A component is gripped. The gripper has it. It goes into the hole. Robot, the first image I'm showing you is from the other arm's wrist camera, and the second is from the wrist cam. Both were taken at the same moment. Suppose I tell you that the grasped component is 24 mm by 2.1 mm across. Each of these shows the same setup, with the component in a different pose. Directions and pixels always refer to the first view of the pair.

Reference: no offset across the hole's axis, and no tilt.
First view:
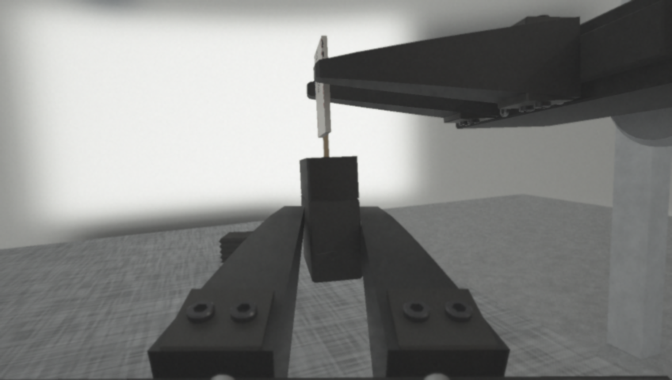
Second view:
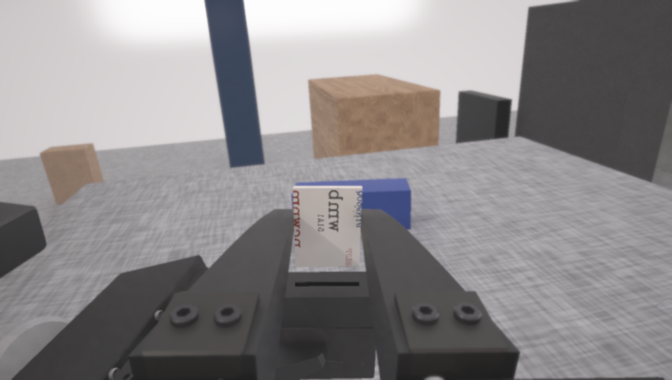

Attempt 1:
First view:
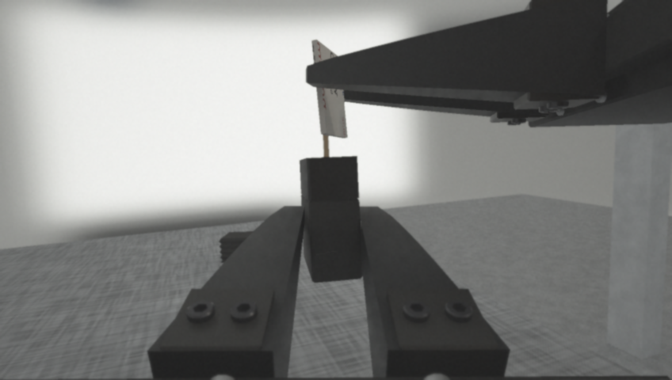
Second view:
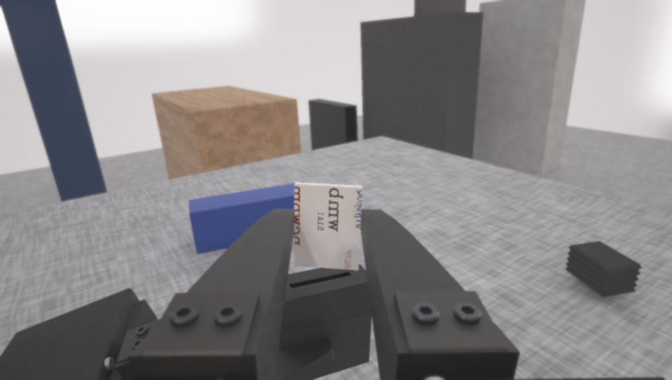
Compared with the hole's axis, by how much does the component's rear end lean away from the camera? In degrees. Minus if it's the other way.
1.6

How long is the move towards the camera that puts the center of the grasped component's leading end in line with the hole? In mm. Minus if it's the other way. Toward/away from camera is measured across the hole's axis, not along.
1

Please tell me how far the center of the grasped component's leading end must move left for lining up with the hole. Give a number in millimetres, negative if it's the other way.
4
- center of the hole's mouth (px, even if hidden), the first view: [325, 158]
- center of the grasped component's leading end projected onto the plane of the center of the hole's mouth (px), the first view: [336, 157]

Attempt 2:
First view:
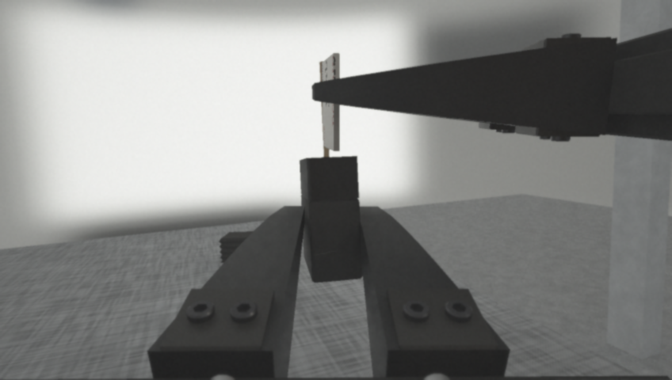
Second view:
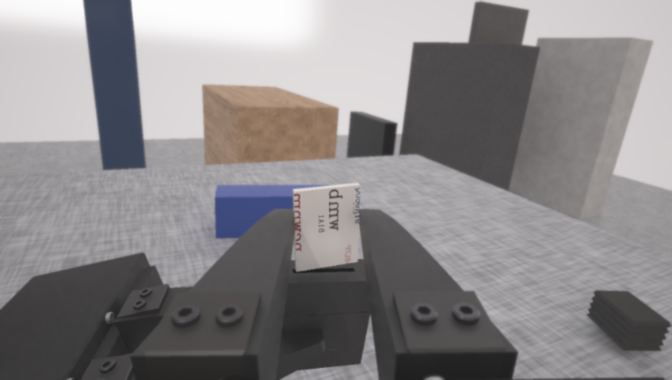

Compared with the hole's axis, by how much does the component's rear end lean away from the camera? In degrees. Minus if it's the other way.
-7.6

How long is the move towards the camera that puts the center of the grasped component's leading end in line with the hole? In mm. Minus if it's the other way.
0

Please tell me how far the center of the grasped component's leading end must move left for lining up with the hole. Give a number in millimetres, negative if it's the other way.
2
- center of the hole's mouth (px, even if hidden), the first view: [325, 158]
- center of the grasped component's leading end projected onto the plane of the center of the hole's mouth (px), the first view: [331, 157]

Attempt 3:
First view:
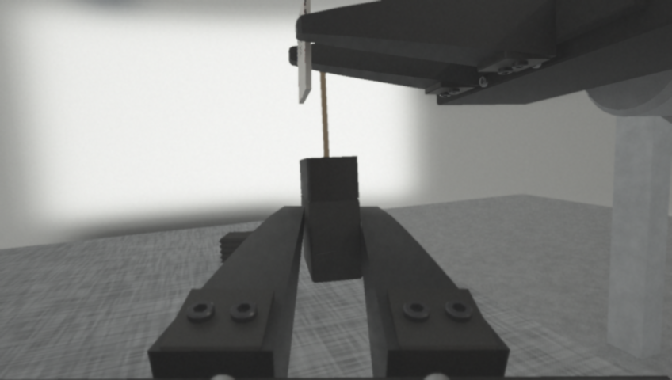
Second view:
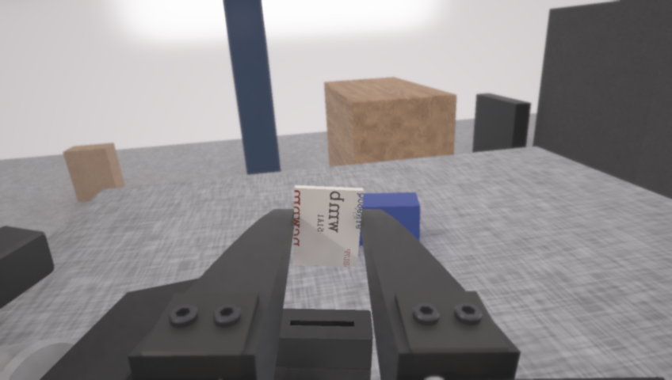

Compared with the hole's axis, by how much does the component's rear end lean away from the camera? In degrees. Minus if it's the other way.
2.7

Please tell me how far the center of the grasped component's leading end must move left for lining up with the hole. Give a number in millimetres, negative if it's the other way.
-6
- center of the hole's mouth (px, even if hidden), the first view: [325, 158]
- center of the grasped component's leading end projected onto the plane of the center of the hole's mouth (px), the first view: [307, 158]
